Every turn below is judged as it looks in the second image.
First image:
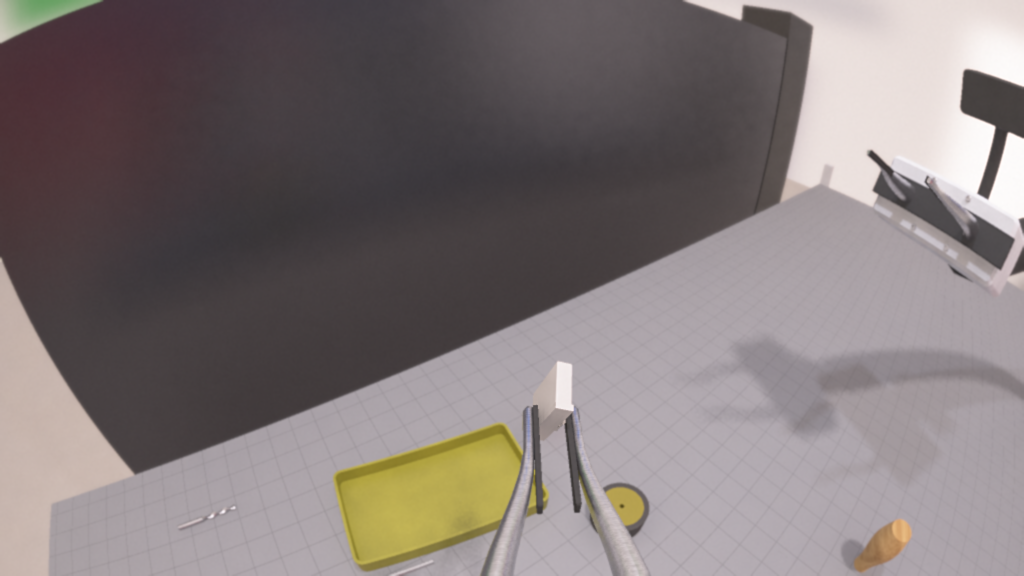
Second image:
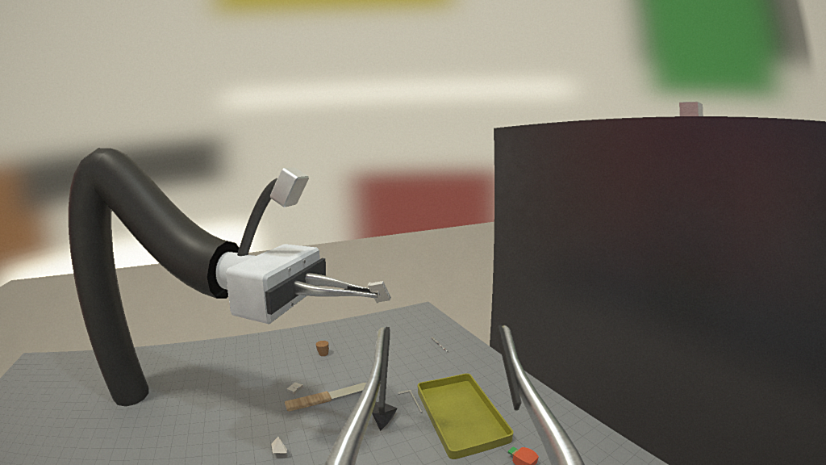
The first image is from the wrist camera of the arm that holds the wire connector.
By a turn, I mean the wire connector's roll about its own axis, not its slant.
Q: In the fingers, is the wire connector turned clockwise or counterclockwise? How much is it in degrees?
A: counterclockwise, 17°
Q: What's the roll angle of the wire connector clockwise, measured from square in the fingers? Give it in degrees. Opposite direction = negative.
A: -17
